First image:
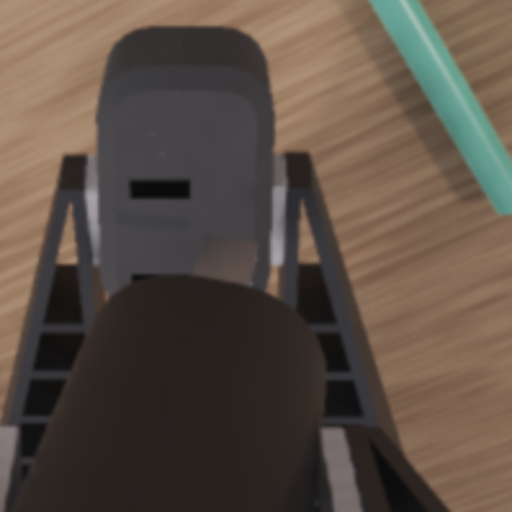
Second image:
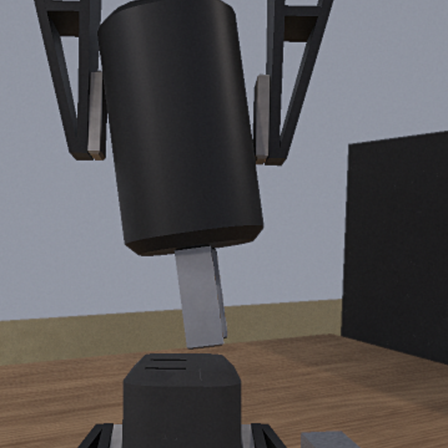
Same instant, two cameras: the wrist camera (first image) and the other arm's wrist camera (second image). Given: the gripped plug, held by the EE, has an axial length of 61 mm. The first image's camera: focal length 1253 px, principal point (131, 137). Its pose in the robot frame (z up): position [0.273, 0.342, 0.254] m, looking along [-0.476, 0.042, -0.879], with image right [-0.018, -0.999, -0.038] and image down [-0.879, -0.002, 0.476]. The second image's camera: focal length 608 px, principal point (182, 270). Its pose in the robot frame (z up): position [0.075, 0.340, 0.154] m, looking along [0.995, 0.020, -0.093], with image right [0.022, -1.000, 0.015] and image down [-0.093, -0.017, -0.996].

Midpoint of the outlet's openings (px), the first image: (160, 237)
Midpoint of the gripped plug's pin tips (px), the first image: (224, 289)
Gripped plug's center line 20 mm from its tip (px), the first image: (202, 380)
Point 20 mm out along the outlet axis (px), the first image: (154, 319)
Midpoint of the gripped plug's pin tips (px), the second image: (209, 343)
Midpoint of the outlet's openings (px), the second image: (167, 363)
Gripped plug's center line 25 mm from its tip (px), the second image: (191, 209)
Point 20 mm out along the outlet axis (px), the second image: (167, 259)
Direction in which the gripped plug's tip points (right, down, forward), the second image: [0.13, 0.99, -0.03]
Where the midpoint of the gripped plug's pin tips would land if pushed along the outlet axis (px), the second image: (208, 367)
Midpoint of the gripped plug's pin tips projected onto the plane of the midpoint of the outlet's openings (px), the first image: (223, 272)
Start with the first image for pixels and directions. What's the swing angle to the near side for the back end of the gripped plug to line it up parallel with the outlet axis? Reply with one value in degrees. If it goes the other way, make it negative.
0.2
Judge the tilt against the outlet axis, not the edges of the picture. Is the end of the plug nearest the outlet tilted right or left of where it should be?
right
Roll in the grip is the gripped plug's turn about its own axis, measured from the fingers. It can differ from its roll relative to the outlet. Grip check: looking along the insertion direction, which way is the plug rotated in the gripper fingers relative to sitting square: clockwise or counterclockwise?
Clockwise
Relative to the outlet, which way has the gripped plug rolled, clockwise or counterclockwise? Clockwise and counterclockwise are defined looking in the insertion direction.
Clockwise
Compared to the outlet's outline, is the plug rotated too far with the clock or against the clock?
with
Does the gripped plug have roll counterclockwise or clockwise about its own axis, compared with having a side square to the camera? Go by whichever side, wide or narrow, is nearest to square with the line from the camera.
Counterclockwise
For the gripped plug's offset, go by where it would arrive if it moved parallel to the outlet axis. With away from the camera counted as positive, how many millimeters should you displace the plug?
-4.6 mm
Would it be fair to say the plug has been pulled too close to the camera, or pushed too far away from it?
pushed
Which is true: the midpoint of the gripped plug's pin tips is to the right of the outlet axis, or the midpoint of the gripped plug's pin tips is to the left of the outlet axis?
Right
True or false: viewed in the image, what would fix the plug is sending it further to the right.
False
